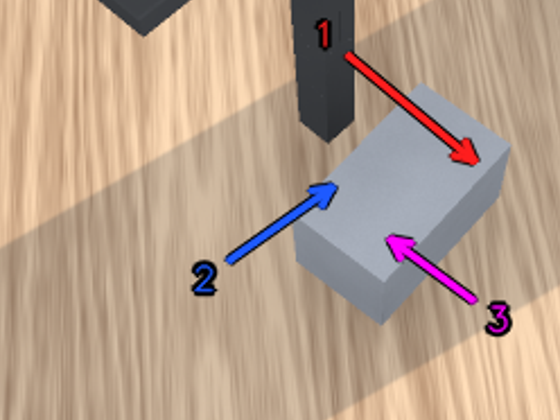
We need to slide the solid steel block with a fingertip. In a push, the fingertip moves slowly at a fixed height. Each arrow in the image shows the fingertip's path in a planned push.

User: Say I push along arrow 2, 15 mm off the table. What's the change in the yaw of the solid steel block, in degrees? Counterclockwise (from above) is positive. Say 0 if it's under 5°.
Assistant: 0
